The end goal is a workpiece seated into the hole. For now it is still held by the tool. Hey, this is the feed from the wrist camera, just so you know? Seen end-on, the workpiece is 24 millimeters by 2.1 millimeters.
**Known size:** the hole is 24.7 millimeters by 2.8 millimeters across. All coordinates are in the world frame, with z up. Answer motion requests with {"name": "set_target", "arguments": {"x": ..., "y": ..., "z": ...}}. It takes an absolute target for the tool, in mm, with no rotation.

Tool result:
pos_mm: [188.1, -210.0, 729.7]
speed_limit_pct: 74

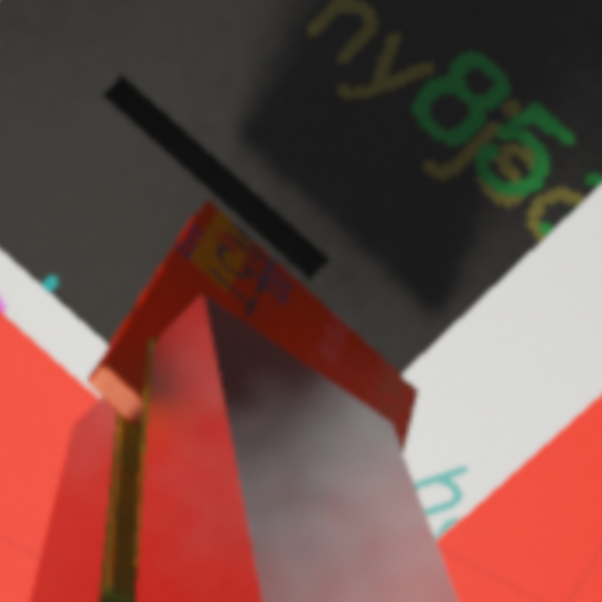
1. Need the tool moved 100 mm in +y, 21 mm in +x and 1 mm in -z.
{"name": "set_target", "arguments": {"x": 209.1, "y": -110.0, "z": 728.7}}
